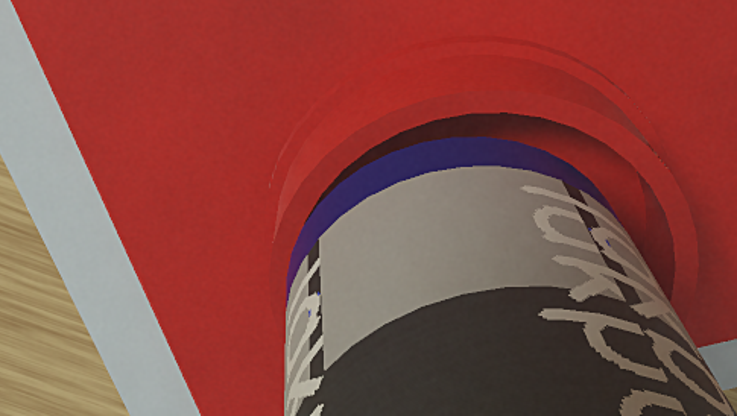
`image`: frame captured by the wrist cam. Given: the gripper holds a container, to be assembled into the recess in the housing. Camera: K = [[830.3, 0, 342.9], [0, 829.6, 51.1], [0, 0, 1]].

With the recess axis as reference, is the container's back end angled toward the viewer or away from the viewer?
Away
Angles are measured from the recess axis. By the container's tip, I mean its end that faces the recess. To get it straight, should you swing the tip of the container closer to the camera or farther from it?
farther
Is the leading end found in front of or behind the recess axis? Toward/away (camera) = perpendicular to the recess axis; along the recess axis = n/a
In front
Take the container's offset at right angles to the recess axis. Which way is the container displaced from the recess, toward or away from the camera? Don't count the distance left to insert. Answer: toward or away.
toward
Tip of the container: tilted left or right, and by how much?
Left by 2.3°
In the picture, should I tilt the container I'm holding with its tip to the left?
No
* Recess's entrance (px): (482, 286)
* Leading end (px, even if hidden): (454, 275)
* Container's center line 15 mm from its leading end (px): (475, 353)
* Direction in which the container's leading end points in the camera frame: [-0.05, -0.41, 0.91]
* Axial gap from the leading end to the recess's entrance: 2.9 mm
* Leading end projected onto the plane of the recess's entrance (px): (451, 263)
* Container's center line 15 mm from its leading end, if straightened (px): (468, 347)
